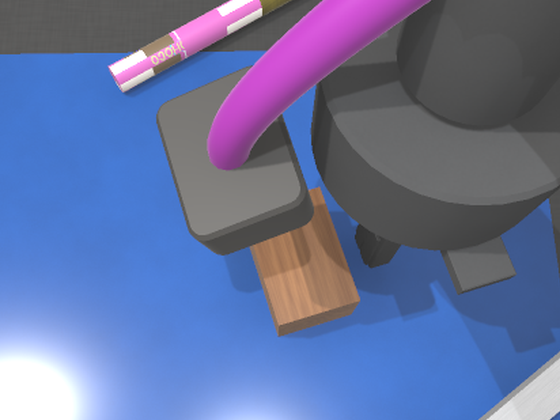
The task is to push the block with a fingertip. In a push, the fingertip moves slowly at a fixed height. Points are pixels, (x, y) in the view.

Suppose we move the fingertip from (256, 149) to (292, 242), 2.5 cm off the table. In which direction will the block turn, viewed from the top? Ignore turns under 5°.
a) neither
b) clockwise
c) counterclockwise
a
